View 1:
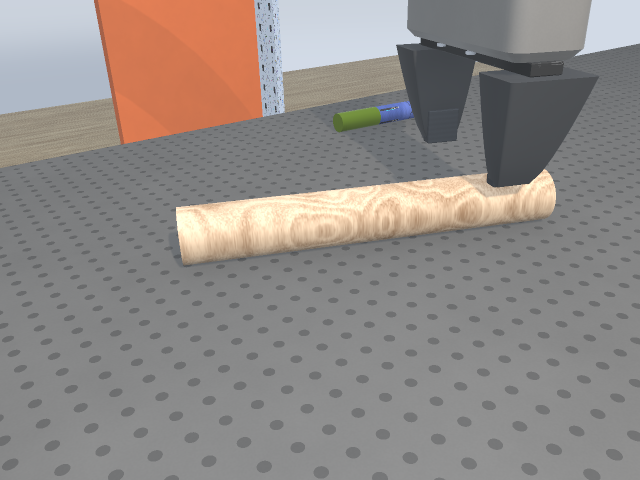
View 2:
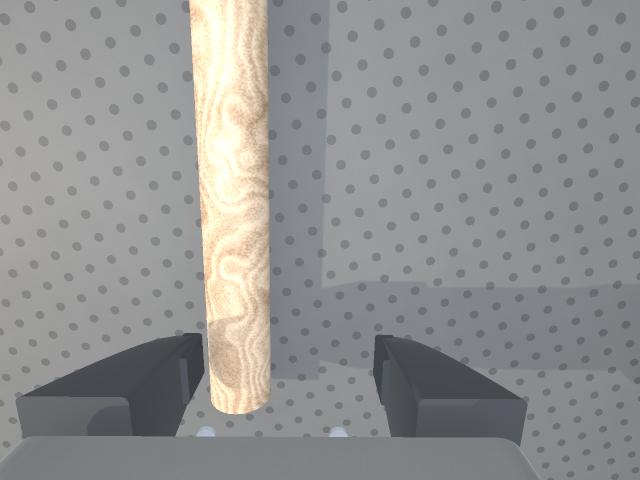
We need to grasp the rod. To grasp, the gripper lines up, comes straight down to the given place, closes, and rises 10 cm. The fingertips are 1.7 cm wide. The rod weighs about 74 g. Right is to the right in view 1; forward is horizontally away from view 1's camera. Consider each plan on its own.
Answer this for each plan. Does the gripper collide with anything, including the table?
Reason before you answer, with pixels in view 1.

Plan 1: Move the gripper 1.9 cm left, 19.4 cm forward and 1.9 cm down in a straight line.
Path of the gripper's tip: [469, 159] to [394, 113]
Height above the table: 2.9 cm to 1.0 cm
After 1.0 cm, a finger hits the rod at [497, 175].
Answer: Yes.

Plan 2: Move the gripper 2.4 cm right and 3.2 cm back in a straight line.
Path of the gripper's tip: [469, 159] to [531, 177]
Height above the table: 2.9 cm to 2.9 cm
Nothing is in the way.
Answer: No.

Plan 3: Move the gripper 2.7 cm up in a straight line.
Path of the gripper's tip: [469, 159] to [474, 112]
Height above the table: 2.9 cm to 5.6 cm
Nothing is in the way.
Answer: No.
